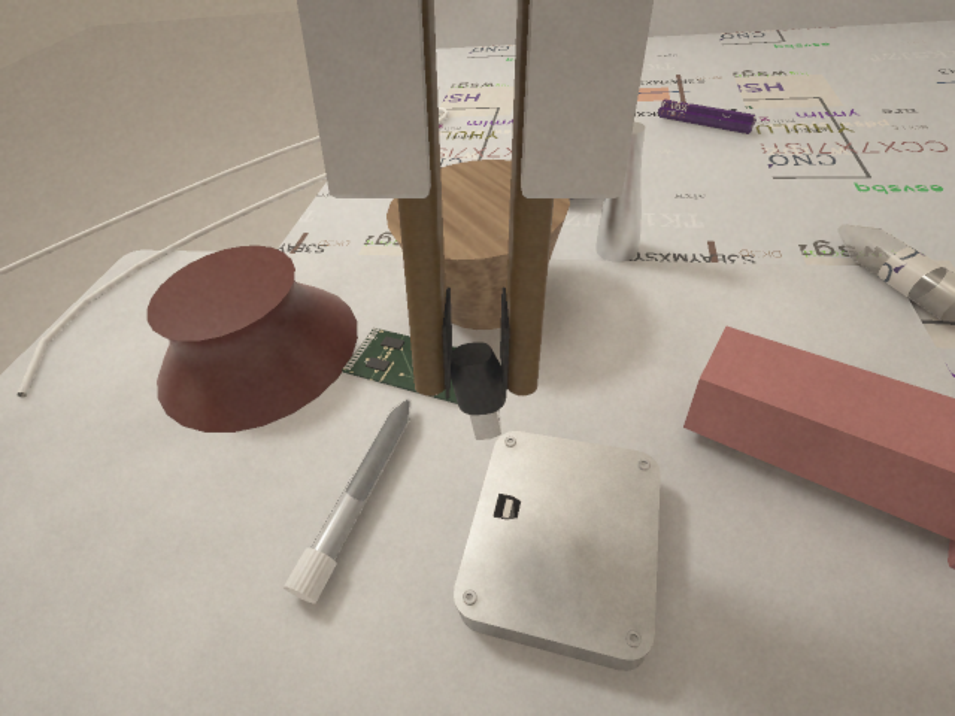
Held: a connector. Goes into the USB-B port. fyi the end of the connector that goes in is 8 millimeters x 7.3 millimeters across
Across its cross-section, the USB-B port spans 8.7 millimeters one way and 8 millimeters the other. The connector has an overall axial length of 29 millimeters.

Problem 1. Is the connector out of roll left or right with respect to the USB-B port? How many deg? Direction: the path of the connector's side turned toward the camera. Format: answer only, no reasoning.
15.3° right

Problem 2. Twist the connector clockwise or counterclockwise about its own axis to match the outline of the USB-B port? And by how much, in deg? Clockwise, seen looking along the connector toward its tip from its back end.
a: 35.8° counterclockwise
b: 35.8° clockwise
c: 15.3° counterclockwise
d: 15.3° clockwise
d

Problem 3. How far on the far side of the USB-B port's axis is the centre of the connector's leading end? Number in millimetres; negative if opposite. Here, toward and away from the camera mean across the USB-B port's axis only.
7.3

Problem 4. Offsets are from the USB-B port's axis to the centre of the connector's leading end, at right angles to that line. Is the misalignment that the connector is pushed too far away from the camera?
Yes

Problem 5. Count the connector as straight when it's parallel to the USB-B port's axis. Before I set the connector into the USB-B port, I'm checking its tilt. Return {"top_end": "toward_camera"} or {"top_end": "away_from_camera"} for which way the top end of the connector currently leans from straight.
{"top_end": "away_from_camera"}

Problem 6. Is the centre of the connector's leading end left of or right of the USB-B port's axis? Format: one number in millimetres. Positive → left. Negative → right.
2.4

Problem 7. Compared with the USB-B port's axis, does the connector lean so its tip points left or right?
Right

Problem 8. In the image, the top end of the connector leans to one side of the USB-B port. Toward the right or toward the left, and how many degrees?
Toward the left, 2.9°
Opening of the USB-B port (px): x=507, y=507
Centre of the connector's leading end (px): x=488, y=428
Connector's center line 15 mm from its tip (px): x=480, y=393
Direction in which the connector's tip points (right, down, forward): [0.16, 0.73, 0.66]
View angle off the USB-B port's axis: 26.2°
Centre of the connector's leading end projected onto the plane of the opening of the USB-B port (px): x=497, y=488
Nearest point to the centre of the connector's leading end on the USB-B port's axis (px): x=499, y=449
